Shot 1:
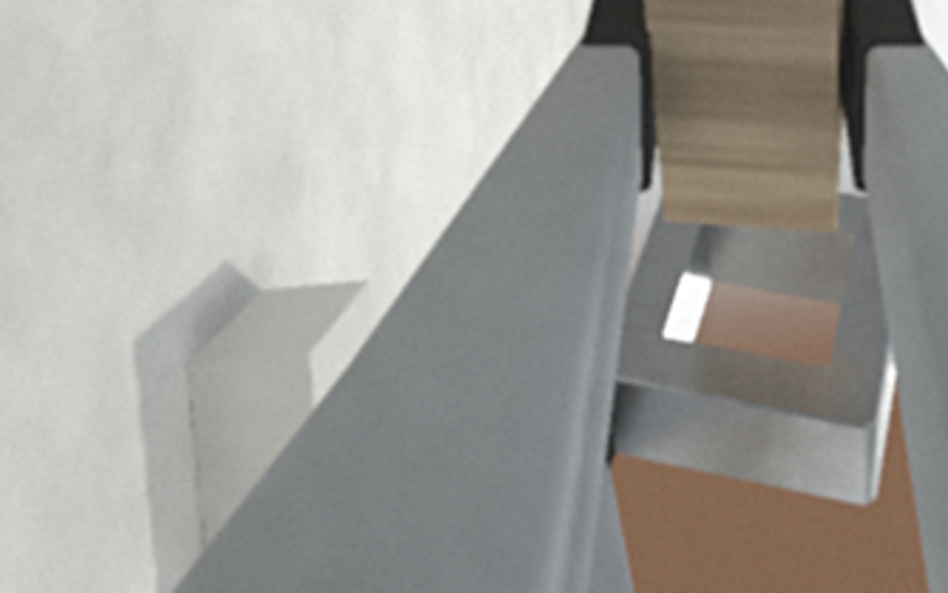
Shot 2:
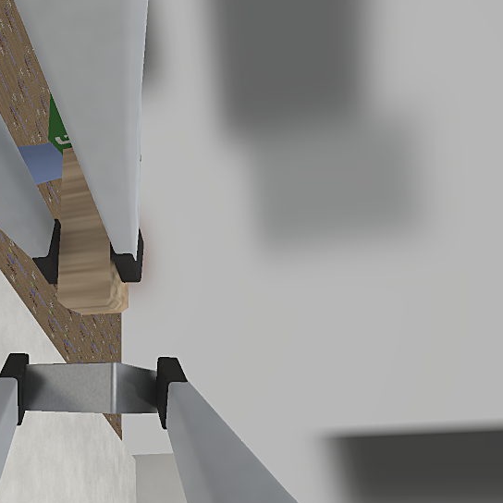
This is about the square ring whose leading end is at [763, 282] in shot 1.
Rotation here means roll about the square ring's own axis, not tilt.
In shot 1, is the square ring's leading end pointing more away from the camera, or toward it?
toward
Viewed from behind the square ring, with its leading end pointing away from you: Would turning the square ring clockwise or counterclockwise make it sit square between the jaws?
clockwise
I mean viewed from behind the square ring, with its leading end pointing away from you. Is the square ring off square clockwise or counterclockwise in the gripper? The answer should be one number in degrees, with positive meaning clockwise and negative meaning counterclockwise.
-30
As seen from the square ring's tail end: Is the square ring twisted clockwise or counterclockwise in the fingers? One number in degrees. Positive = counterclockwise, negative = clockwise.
+30
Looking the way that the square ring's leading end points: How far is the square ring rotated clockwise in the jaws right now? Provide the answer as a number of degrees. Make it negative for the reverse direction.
-30
